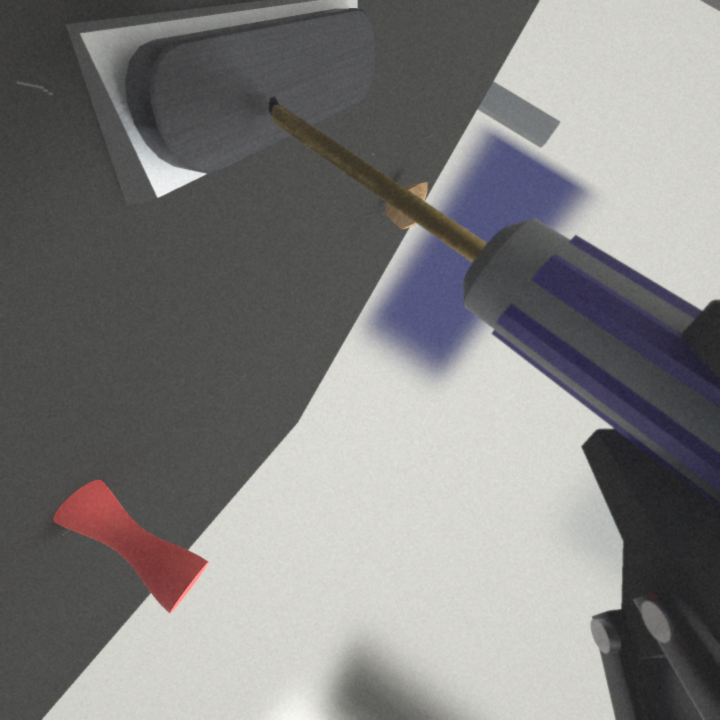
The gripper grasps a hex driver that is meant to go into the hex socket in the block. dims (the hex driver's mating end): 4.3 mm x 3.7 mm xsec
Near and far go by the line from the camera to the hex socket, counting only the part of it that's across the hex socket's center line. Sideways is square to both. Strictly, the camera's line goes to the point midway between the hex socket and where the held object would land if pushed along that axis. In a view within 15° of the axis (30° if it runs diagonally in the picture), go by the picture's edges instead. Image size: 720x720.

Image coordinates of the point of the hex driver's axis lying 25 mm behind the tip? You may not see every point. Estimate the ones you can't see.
[343, 159]

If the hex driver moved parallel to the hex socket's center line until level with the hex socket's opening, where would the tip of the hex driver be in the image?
[266, 112]

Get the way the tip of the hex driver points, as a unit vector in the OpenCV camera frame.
[-0.69, -0.65, 0.32]

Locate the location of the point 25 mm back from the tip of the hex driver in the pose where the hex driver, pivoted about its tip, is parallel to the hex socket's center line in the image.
[362, 123]

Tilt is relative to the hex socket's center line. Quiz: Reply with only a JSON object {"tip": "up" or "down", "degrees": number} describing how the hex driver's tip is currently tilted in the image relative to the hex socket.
{"tip": "up", "degrees": 17}

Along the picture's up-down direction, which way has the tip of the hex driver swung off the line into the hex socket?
Upward

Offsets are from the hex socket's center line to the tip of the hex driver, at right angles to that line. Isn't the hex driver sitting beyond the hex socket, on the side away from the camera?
No

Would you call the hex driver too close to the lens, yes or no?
Yes

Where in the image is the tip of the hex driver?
[276, 113]

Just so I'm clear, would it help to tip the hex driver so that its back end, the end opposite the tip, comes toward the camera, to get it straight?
No

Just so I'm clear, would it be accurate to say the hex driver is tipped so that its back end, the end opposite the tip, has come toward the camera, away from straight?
Yes

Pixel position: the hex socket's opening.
[275, 107]
